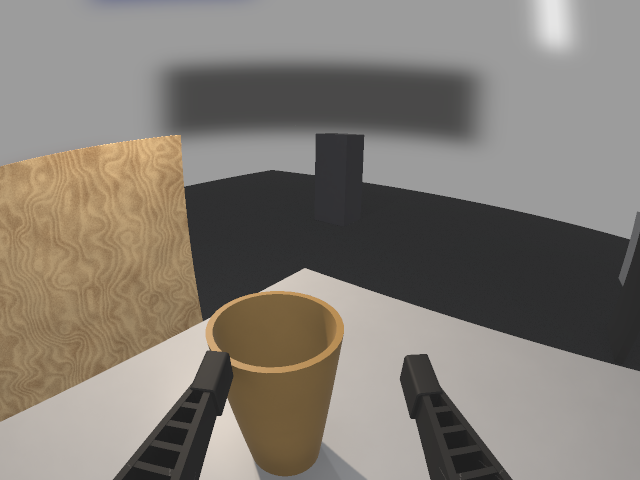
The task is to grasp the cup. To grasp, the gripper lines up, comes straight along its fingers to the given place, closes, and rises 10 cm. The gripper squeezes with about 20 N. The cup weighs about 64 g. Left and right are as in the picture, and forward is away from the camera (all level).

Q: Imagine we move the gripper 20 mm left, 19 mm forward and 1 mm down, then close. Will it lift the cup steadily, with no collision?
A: Yes

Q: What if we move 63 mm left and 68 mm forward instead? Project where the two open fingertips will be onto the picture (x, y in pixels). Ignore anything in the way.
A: [161, 282] and [269, 287]

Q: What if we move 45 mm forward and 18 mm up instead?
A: [247, 277] and [387, 280]

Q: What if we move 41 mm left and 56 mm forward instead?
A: [186, 293] and [305, 298]

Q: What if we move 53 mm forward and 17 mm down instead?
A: [256, 325] and [378, 326]

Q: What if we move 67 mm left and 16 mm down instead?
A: [112, 371] and [244, 391]

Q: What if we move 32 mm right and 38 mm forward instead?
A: [311, 317] and [444, 315]

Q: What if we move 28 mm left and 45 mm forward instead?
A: [201, 304] and [330, 309]

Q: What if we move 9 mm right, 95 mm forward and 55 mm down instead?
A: [282, 334] and [376, 335]
